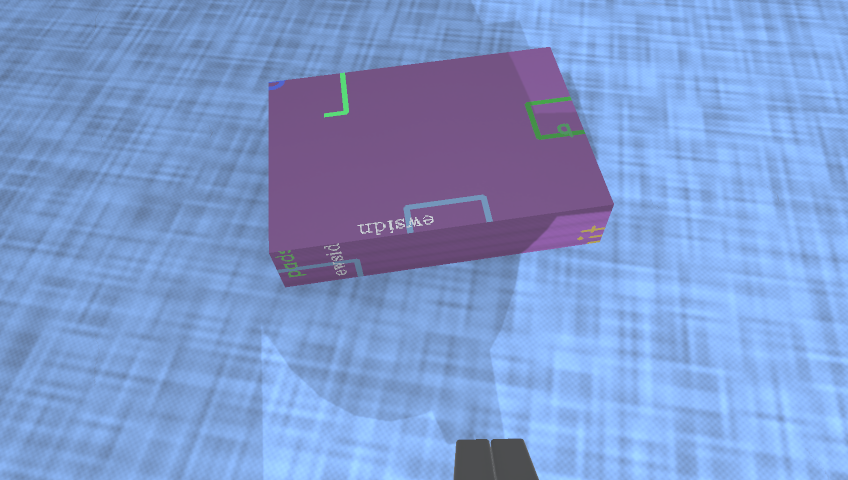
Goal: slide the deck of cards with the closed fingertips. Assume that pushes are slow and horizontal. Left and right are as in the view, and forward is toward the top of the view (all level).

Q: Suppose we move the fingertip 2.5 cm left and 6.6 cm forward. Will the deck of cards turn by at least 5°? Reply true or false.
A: true

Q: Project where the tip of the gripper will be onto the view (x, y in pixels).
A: (380, 207)

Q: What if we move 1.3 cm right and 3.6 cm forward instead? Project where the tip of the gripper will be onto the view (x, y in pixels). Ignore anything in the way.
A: (535, 307)

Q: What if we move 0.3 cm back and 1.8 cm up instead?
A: (497, 463)
